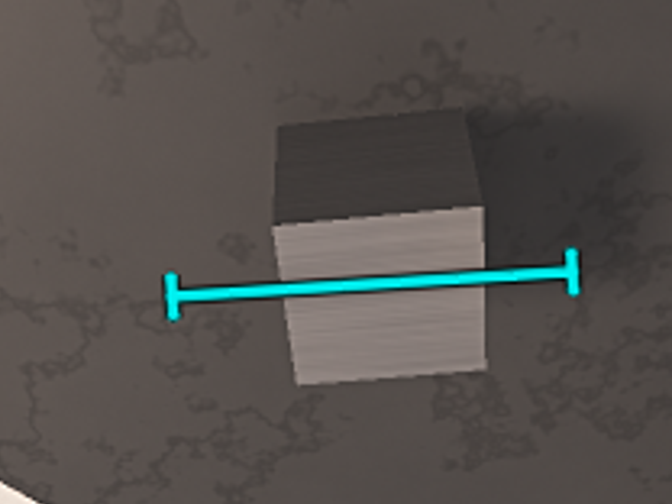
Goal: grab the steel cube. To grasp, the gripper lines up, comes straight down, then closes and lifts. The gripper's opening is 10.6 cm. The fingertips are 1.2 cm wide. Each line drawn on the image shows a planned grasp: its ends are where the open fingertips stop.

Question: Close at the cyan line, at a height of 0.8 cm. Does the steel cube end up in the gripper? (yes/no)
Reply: yes
